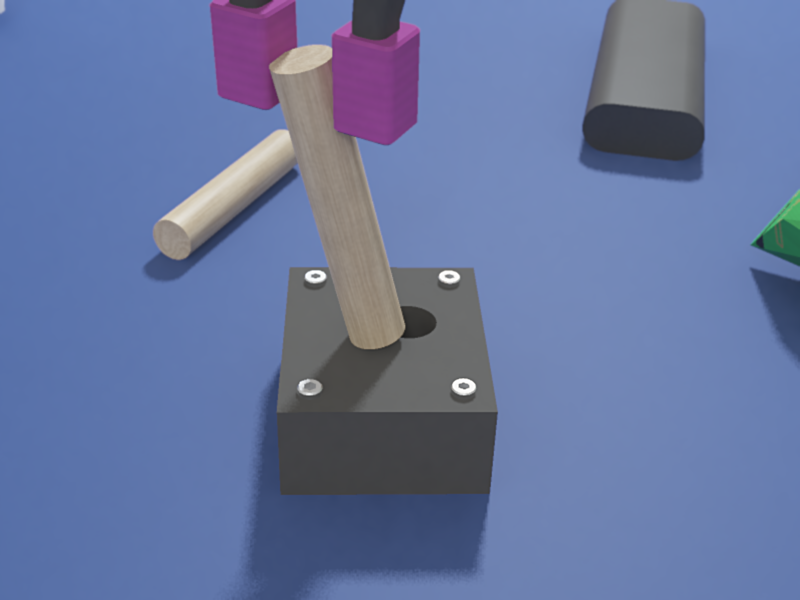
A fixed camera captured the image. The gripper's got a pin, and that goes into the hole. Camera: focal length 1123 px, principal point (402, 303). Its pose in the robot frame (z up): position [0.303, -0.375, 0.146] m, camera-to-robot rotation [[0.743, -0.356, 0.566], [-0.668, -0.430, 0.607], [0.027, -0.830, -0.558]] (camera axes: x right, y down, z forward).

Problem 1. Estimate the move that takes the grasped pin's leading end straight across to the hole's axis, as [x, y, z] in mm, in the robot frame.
[7.9, 0.0, 0.0]
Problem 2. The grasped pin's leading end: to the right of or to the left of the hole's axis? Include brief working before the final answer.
Tip at (377, 331), hole at (408, 321)
Gap along the axis ≈ 1.3 mm
Pushed straight in, it lands at (377, 337)
Its miss has a component of 30.7 px to the left
Scale that way ≈ 5.29 px/mm
Offset = 30.7 / 5.29 = 5.8 mm
Answer: left
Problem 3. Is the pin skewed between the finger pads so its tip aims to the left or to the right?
right
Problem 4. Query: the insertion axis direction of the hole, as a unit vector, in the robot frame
[0.00, 0.00, -1.00]
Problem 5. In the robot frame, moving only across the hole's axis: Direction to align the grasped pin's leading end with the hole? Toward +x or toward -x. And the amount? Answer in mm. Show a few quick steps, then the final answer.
Move to the right ≈ 5.8 mm, along [0.74, -0.68, 0.00]
Move further from the camera ≈ 5.3 mm, along [0.68, 0.74, 0.00]
x: 5.8 × 0.74 + 5.3 × 0.68 = 7.9 mm
Answer: 7.9 mm +x
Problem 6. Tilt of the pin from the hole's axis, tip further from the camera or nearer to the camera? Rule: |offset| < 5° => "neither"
neither
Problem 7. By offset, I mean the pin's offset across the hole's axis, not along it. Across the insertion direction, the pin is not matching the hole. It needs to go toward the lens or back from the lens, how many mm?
Back from the lens, 5.3 mm.
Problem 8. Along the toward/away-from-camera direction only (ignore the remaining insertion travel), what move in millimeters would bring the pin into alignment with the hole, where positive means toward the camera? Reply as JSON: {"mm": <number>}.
{"mm": -5.3}
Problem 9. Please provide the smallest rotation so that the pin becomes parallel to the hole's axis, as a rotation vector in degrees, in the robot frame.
[8, 11, 0]
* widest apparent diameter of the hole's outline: 57 px
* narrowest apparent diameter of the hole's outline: 32 px
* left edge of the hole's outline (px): (379, 321)
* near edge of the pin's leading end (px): (376, 348)
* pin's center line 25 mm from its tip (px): (345, 218)
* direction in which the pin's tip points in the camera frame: [0.21, 0.80, 0.56]
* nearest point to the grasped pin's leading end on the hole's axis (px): (408, 316)
